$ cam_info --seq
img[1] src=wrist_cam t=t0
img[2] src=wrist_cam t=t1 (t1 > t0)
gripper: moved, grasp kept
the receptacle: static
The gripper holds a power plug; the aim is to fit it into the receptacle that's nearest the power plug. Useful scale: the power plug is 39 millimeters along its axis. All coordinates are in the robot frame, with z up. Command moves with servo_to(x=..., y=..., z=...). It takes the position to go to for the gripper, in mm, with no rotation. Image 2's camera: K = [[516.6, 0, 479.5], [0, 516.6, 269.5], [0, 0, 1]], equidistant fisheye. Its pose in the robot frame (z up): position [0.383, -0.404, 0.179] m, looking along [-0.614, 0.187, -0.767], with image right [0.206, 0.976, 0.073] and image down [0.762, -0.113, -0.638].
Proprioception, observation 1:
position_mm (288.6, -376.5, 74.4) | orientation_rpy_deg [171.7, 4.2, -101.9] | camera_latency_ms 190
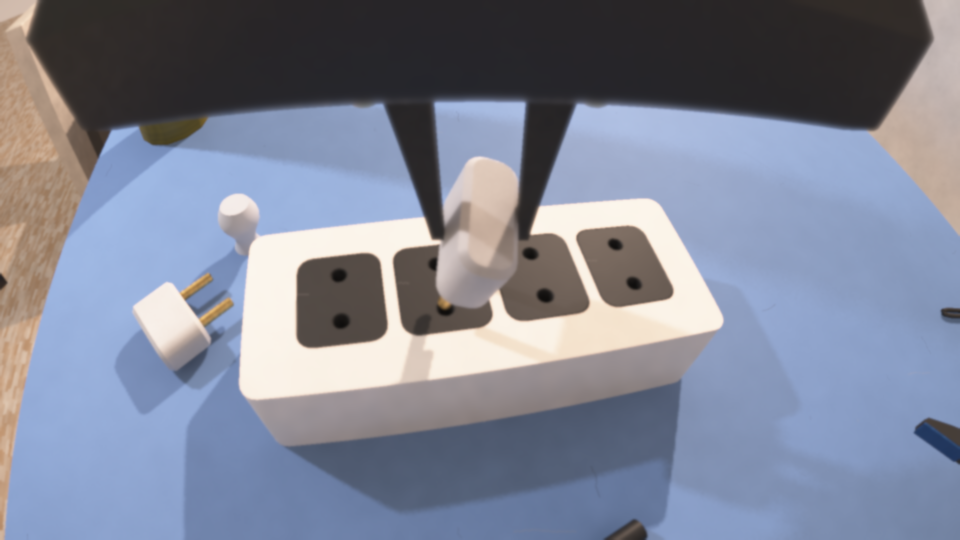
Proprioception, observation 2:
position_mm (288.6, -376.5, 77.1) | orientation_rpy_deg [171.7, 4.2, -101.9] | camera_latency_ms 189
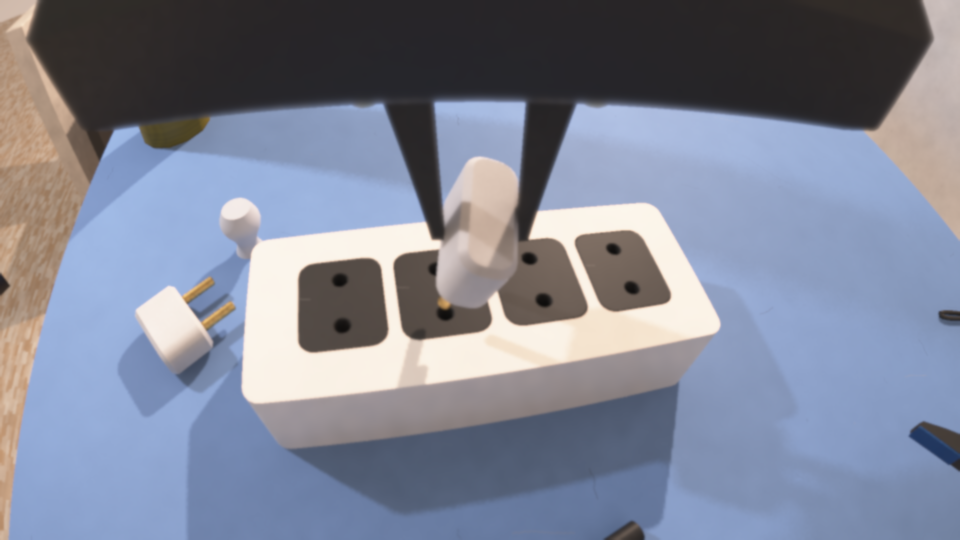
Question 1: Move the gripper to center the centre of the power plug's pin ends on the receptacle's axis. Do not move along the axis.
servo_to(x=284.2, y=-377.5, z=77.1)
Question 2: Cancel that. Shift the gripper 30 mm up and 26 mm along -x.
servo_to(x=262.6, y=-376.5, z=107.1)
